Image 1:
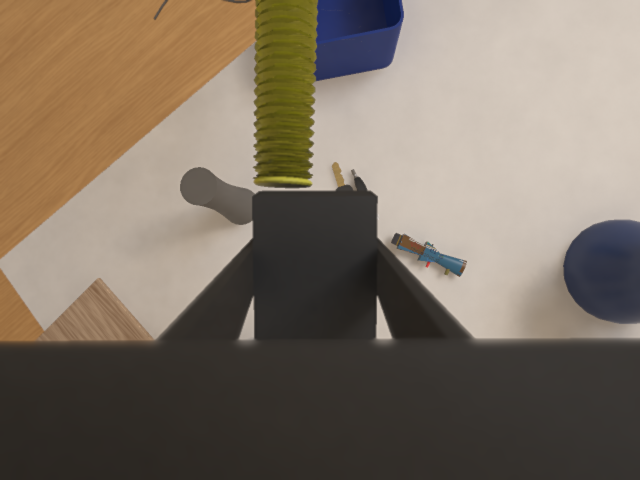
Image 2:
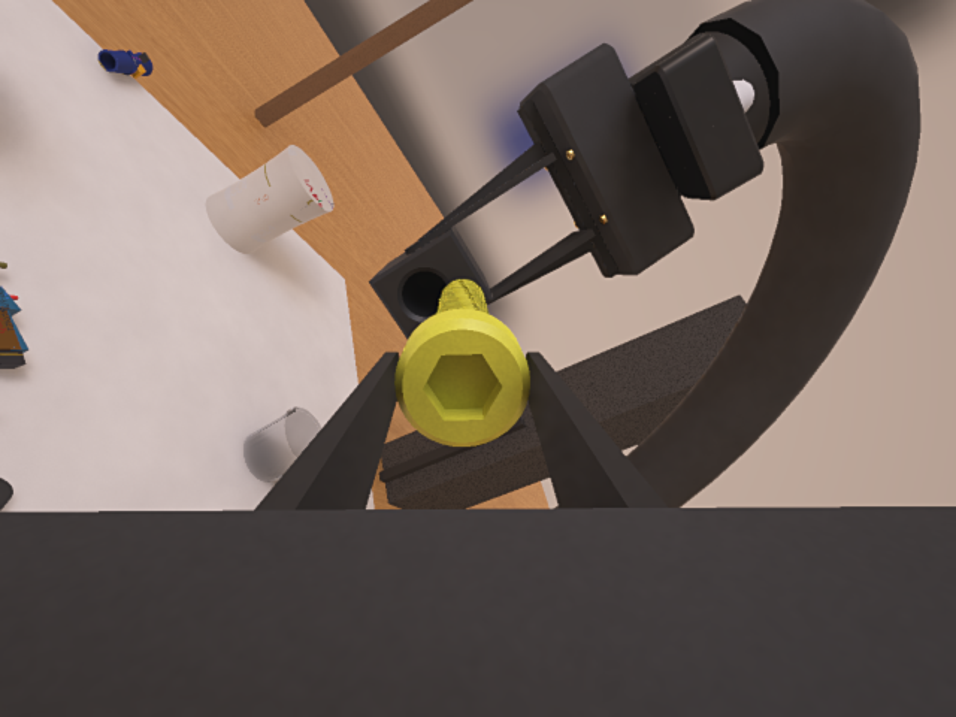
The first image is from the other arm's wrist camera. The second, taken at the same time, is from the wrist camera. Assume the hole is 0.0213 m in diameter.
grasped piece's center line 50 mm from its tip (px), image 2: (462, 324)
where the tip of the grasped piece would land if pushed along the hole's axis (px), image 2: (462, 299)

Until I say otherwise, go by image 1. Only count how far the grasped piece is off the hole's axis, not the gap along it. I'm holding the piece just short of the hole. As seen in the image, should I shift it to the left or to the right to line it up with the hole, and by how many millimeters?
To the right, 11 mm

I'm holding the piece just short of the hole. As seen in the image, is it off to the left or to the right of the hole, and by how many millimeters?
To the left, 11 mm
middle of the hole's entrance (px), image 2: (425, 295)
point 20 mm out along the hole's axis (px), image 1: (314, 140)
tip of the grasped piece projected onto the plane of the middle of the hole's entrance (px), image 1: (283, 193)
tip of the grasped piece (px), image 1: (283, 185)
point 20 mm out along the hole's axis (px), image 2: (422, 304)

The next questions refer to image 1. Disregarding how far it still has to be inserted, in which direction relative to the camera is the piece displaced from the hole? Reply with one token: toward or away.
toward

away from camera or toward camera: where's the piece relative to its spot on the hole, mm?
toward camera, 13 mm
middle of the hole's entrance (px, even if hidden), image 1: (315, 195)
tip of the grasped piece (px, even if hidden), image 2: (462, 300)
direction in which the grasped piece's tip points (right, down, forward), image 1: [-0.03, 1.00, 0.07]

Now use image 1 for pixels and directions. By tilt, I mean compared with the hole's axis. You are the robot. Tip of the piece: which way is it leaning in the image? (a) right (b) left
b

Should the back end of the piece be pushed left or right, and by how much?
Left, 2°
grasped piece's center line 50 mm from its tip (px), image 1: (286, 27)
